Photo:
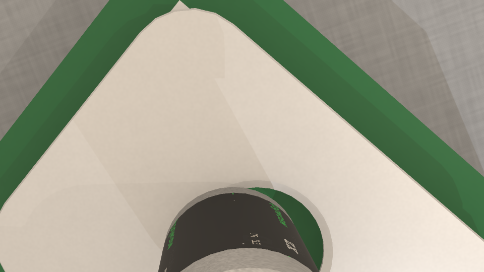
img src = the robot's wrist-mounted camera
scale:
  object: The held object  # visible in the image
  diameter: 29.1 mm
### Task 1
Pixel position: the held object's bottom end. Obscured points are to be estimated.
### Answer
[231, 249]

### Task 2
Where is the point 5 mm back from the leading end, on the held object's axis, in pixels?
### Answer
[232, 258]

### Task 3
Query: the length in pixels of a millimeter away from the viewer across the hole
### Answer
4.2

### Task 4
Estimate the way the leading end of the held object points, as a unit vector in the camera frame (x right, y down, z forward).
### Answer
[-0.08, -0.16, 0.98]

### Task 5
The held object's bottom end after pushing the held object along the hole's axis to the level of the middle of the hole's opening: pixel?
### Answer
[231, 244]

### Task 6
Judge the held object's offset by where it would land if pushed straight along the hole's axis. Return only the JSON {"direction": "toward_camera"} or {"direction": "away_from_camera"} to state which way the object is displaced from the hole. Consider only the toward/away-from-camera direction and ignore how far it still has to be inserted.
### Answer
{"direction": "toward_camera"}

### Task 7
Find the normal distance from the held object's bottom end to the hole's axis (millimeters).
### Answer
6.0
